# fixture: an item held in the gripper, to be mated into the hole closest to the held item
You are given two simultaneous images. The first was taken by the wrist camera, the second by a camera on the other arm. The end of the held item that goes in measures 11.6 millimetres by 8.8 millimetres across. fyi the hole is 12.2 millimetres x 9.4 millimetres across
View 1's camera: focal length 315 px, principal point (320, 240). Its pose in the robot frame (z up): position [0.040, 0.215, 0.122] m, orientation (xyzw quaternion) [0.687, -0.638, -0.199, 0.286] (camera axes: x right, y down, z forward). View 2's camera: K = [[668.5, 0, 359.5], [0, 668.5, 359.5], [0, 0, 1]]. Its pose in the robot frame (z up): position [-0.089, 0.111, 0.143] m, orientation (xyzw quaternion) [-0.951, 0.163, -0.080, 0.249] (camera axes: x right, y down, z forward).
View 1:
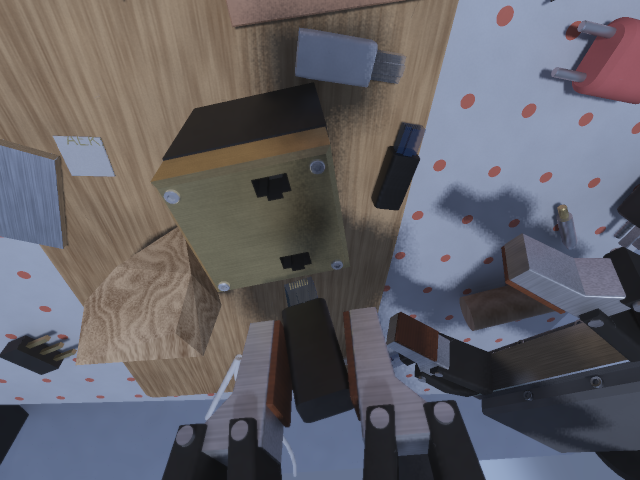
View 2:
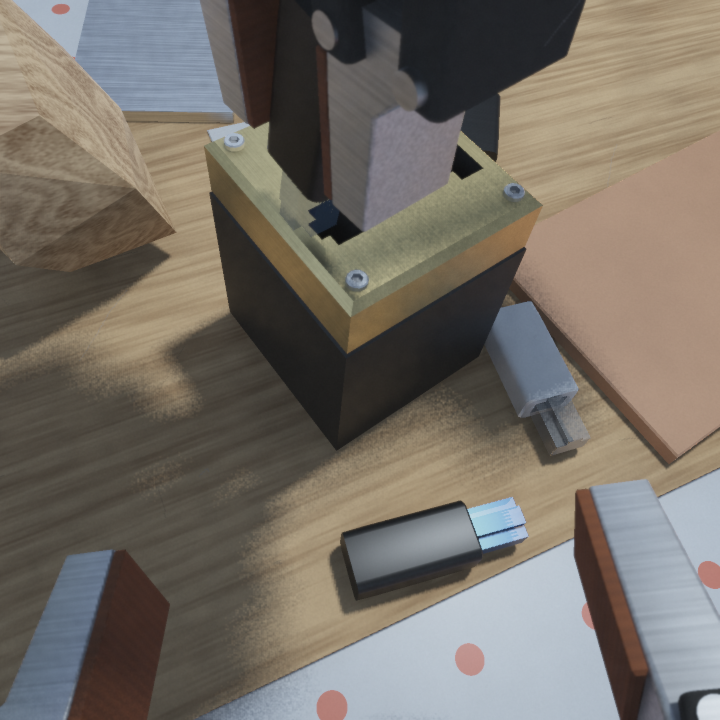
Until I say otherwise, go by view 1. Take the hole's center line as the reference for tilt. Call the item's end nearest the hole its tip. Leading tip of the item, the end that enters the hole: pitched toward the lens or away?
Away

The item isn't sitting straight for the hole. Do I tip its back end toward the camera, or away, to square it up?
Away

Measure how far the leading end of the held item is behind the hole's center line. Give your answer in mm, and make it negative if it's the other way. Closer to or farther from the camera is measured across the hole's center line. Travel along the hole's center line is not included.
7

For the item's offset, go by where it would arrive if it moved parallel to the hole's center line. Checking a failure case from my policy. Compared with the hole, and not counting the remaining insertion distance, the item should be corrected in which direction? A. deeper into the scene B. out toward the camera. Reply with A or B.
B

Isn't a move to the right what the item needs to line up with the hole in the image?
No

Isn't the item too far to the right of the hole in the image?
Yes

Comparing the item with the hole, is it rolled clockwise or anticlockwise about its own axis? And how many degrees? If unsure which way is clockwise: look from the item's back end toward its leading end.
anticlockwise, 1.5°

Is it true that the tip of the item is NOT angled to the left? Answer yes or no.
no

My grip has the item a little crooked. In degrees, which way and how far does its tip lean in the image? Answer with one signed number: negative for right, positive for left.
6.8°

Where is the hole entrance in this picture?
(295, 260)

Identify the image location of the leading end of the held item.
(299, 285)

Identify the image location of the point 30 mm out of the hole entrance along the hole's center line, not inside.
(298, 321)

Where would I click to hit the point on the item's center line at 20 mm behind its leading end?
(308, 324)

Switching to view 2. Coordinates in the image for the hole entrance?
(335, 221)

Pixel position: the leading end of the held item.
(307, 212)

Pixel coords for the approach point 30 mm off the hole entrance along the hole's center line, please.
(342, 112)

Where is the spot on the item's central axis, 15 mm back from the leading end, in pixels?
(316, 163)

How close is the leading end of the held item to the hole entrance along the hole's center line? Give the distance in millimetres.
7 mm

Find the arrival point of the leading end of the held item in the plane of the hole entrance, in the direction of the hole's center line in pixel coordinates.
(307, 234)

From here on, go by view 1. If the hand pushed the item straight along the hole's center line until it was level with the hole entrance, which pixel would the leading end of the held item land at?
(299, 272)

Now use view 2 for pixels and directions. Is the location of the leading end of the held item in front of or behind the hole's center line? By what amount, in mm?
in front, 4 mm

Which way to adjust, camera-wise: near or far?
Far.
